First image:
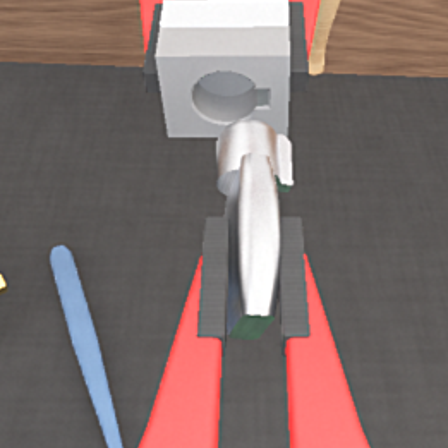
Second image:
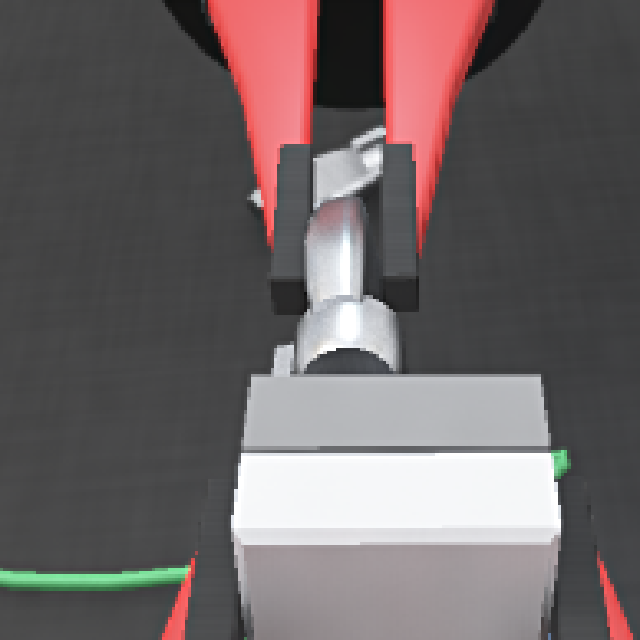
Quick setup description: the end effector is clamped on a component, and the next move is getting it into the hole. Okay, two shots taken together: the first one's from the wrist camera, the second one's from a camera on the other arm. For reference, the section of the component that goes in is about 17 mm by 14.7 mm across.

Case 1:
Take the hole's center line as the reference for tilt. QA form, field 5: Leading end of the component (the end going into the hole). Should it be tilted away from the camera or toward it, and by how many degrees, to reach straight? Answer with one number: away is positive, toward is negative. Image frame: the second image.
11°
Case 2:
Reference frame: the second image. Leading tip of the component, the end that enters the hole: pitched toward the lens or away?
Toward the lens
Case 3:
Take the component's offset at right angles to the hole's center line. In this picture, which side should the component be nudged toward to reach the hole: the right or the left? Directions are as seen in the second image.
It should be nudged toward the right.
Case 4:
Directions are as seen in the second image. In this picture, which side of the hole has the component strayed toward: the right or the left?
It has strayed toward the left.
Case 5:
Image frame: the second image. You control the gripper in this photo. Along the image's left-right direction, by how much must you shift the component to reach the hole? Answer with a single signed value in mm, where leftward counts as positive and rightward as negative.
-5.9 mm
